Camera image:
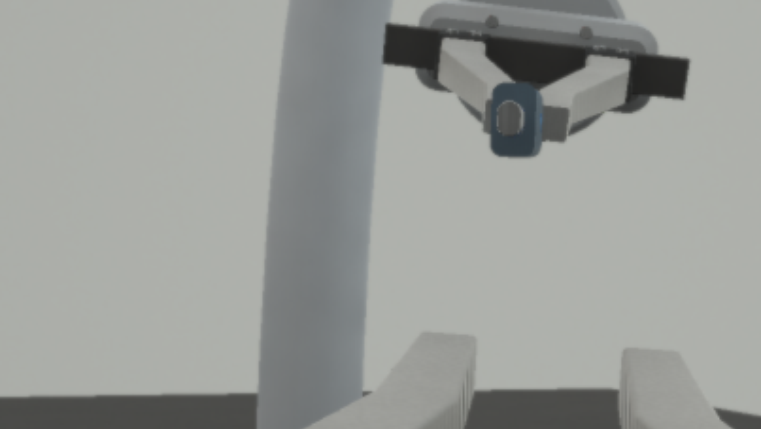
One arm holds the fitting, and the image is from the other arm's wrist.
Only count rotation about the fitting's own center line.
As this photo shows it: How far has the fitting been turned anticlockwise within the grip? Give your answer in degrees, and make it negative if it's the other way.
5
